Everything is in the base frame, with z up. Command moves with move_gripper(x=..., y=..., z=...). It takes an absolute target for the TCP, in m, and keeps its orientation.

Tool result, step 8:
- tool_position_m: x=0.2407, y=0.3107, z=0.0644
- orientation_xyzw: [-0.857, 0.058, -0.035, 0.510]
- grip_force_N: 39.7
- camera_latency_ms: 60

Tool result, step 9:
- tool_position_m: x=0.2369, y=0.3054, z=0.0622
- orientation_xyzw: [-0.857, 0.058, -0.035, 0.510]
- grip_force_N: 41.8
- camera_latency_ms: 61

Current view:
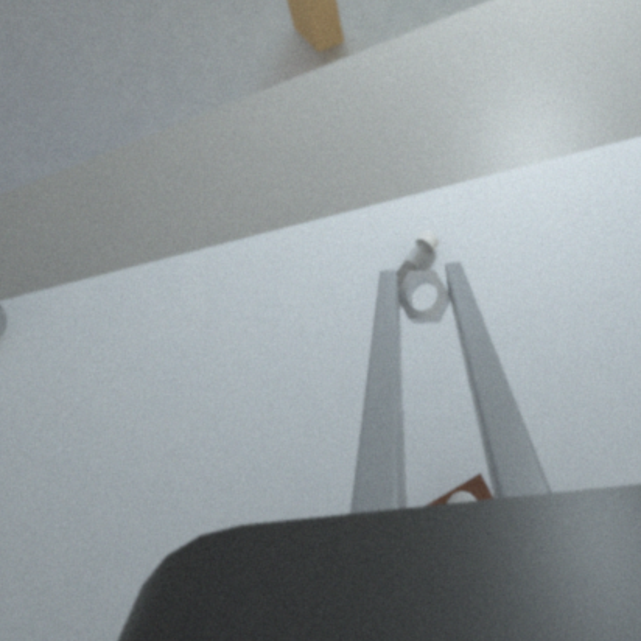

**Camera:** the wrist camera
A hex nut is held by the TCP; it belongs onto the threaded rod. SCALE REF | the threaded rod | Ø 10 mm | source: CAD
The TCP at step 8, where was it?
x=0.2407, y=0.3107, z=0.0644
